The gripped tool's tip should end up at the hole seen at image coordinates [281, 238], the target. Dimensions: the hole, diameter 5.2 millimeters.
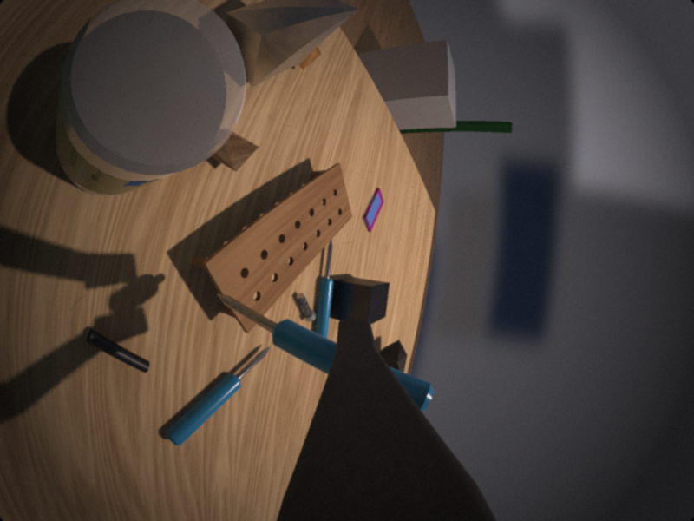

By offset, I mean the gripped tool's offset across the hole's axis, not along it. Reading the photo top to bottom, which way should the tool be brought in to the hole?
Toward the top

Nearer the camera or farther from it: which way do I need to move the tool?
Farther from it.

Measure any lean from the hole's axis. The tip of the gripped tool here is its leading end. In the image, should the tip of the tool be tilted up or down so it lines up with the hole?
down

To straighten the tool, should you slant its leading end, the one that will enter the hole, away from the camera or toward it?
away

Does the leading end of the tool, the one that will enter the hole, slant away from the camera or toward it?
toward
